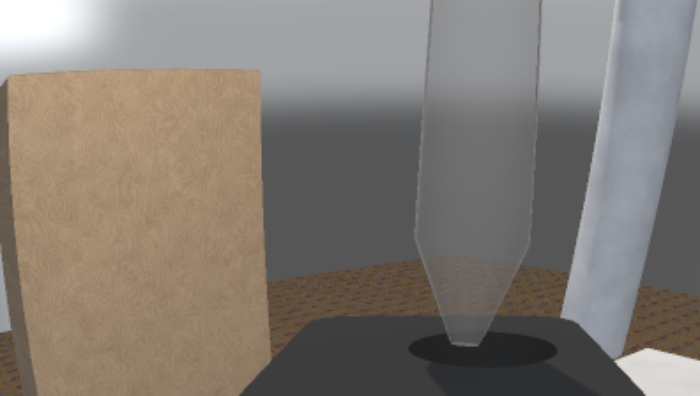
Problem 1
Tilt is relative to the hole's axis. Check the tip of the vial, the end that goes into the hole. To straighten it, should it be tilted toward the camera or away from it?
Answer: Away from it
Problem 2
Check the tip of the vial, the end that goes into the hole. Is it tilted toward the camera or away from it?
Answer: Toward the camera
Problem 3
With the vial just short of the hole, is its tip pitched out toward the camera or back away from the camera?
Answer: Out toward the camera
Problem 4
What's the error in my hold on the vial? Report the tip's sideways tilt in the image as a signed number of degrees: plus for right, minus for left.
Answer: -3.3°
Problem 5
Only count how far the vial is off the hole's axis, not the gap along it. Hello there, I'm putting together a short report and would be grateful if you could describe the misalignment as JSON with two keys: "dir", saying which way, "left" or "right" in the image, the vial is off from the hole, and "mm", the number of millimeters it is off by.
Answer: {"dir": "left", "mm": 1.5}
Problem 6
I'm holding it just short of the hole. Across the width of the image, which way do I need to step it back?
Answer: To the right.
